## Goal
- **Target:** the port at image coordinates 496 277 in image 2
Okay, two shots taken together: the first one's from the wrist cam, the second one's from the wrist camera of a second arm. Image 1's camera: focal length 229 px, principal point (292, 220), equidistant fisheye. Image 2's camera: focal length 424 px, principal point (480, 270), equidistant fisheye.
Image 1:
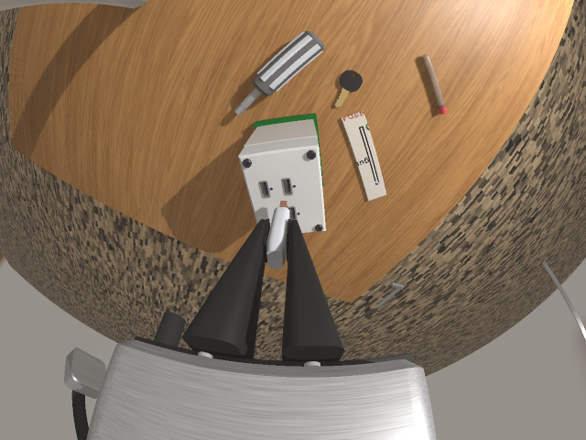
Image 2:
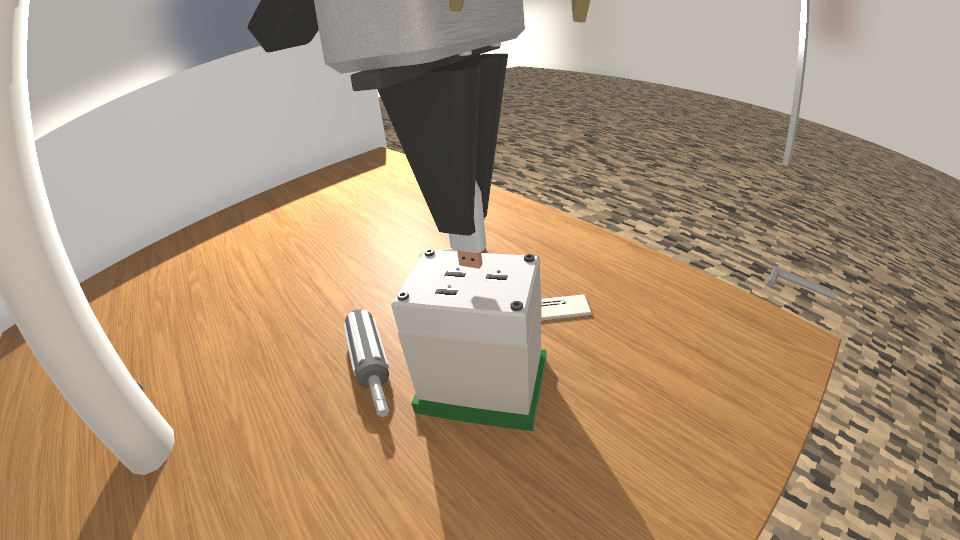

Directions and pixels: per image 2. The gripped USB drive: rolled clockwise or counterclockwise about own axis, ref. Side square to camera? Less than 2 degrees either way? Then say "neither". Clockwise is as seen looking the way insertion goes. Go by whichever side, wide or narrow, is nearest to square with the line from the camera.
clockwise
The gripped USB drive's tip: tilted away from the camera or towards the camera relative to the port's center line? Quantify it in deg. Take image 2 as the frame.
2 degrees away
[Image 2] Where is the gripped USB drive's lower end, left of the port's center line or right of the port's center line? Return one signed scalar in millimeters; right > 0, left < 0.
-13
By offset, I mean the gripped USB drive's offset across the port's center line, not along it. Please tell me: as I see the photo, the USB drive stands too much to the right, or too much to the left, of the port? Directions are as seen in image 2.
Too much to the left
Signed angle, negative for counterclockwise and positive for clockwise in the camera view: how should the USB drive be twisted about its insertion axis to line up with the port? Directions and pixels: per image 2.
-8°
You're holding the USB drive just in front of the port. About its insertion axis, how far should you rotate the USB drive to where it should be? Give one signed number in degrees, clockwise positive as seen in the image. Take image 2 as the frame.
-8°
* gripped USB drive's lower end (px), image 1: (284, 207)
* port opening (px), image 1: (291, 214)
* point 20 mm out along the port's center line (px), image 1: (290, 231)
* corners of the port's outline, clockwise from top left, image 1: (287, 208), (293, 207), (296, 220), (290, 220)
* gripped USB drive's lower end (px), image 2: (470, 265)
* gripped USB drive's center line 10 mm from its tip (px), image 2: (468, 249)
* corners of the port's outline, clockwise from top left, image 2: (486, 273), (508, 275), (506, 280), (484, 278)
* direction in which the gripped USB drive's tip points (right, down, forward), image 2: [0.09, 0.80, 0.60]
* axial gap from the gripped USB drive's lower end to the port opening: 9 mm
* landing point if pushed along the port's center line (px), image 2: (472, 279)
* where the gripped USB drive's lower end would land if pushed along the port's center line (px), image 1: (284, 200)
